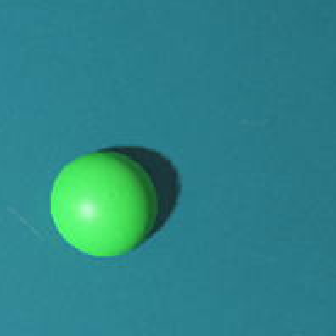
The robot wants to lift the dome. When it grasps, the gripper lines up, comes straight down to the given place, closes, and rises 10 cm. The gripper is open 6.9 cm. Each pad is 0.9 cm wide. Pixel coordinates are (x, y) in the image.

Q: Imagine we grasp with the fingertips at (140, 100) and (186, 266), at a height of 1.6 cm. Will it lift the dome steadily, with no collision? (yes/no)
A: no
